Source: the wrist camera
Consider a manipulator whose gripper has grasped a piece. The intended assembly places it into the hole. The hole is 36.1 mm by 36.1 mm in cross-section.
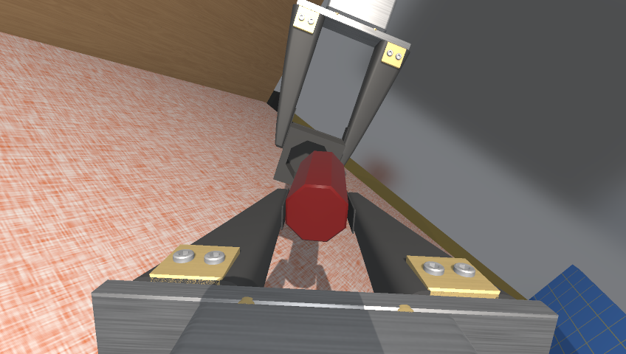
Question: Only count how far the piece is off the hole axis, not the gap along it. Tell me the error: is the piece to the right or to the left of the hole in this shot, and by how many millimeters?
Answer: To the right, 10.2 millimeters

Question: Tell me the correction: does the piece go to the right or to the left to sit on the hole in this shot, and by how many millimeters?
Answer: To the left, 10.2 millimeters

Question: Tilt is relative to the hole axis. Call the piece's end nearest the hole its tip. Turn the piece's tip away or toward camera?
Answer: toward

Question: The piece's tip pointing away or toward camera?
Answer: away

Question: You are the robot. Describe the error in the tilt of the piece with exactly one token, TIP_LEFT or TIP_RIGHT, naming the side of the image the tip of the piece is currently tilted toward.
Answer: TIP_RIGHT

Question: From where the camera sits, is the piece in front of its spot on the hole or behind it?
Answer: behind
